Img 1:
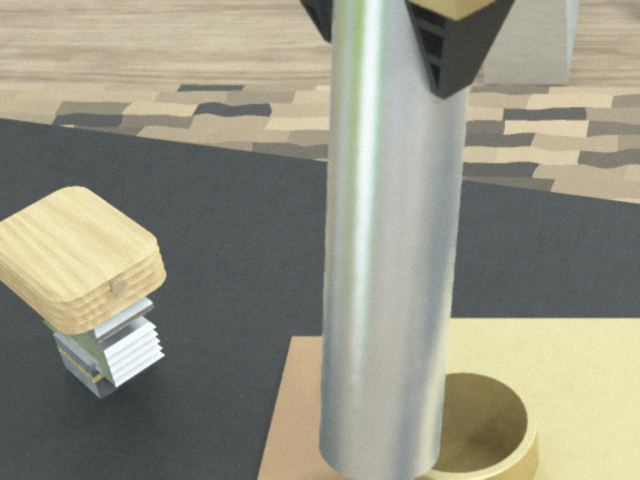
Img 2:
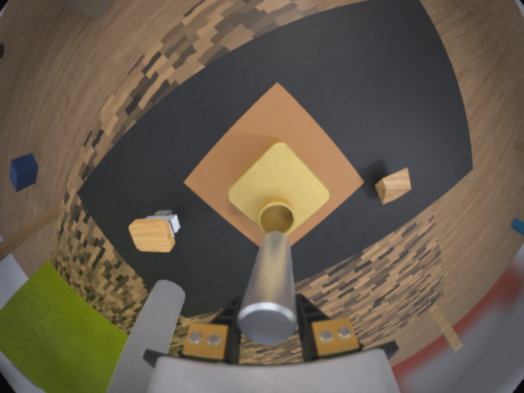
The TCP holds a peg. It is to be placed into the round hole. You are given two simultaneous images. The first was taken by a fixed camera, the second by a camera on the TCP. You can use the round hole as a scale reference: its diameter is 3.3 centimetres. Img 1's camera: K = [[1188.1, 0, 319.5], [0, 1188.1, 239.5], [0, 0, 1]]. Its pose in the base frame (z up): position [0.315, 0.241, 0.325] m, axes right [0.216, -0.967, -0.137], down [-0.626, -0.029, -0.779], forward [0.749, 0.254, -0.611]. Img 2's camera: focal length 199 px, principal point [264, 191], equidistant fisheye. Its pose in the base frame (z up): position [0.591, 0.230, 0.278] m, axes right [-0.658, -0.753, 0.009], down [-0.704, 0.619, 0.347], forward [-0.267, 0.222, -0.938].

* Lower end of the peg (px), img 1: [378, 454]
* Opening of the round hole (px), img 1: [459, 420]
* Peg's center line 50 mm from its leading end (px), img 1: [389, 261]
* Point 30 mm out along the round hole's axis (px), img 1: [450, 330]
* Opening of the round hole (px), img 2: [277, 220]
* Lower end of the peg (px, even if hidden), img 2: [275, 243]
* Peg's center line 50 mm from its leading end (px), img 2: [273, 265]
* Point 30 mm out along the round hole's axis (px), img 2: [279, 237]
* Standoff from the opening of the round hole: 5.6 mm
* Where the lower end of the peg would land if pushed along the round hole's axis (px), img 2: [275, 240]
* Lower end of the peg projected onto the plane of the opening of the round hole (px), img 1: [380, 470]
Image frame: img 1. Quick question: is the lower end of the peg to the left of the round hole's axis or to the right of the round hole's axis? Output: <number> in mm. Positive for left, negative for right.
20.1
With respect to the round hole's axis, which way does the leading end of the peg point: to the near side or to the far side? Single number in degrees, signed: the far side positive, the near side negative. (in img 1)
-14
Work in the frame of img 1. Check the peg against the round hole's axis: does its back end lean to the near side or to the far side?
Far side
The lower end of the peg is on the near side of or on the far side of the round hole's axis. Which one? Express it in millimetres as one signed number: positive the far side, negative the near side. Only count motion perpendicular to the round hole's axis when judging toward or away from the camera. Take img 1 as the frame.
-12.8
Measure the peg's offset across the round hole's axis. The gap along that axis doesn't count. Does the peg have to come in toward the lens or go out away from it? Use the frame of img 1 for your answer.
out
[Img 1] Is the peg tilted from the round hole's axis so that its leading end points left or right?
Left
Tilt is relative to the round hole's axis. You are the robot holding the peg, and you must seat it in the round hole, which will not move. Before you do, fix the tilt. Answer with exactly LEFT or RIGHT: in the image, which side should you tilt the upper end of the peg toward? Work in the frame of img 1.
LEFT
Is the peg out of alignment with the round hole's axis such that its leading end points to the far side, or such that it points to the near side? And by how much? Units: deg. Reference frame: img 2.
Far side, 16°
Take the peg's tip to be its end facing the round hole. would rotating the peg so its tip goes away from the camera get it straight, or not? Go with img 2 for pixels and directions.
no
